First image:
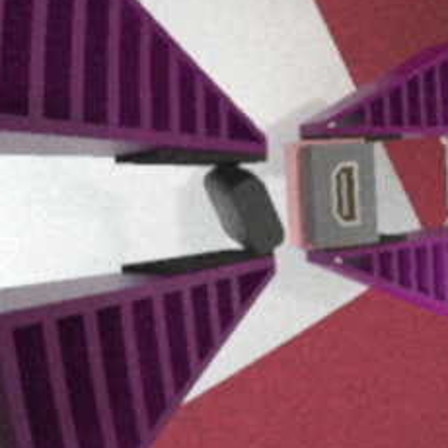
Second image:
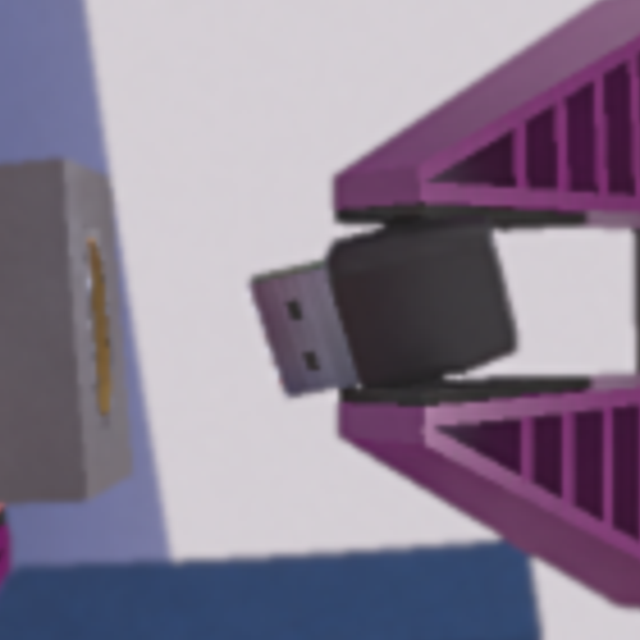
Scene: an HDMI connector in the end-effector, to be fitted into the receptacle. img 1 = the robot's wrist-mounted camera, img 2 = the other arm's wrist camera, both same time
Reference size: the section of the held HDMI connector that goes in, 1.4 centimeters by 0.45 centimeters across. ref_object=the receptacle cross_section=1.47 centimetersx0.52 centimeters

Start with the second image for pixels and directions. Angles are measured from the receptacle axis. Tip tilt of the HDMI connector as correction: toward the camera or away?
As correction, the tip should be tilted 9.8° toward the camera.

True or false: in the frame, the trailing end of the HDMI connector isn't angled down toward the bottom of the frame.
True

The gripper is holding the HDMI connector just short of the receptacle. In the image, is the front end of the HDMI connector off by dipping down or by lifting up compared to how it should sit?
down

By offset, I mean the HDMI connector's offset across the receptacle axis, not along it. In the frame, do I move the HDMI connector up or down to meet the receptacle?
up

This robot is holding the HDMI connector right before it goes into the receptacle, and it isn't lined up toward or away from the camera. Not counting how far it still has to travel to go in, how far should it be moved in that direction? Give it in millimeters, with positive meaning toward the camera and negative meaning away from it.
+34.9 mm
